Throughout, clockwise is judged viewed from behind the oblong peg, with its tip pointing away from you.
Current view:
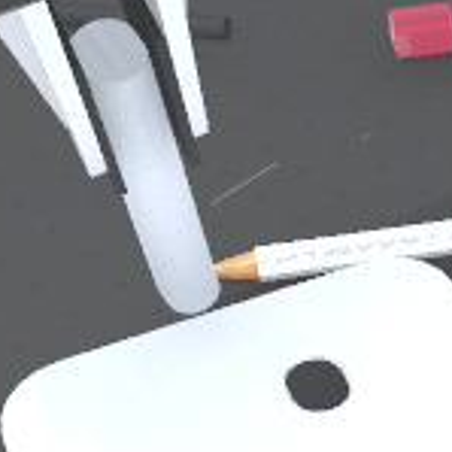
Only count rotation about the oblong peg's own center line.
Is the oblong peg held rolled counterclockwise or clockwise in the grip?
counterclockwise
